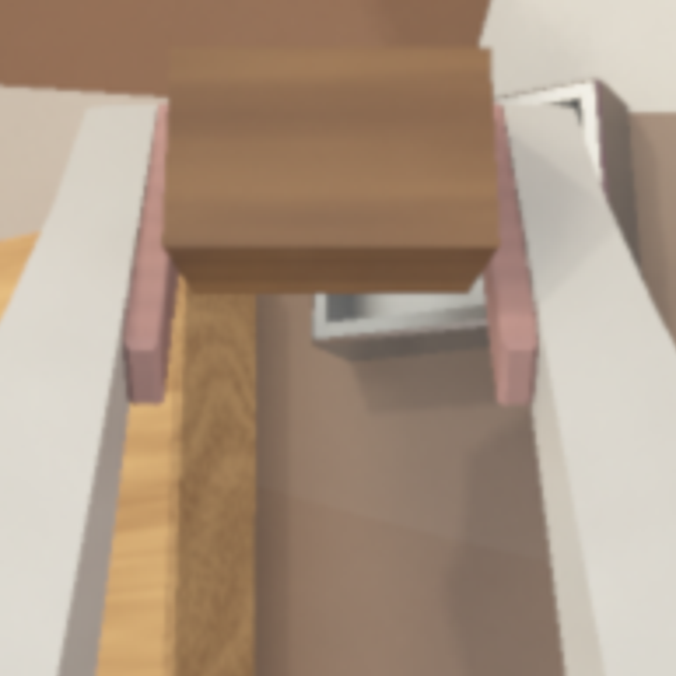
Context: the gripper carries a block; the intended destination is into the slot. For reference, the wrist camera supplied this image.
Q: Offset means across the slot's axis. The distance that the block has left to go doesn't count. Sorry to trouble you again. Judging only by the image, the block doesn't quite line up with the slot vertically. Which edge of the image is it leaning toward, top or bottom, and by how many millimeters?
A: Bottom, 5.0 mm

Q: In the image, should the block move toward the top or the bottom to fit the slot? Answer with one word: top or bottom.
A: top

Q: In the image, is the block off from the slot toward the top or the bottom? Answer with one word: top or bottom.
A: bottom

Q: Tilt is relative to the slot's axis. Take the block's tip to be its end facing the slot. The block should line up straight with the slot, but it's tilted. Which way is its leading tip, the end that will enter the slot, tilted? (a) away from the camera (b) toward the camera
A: a

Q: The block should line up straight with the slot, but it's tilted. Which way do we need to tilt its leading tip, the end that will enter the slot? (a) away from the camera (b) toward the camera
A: b
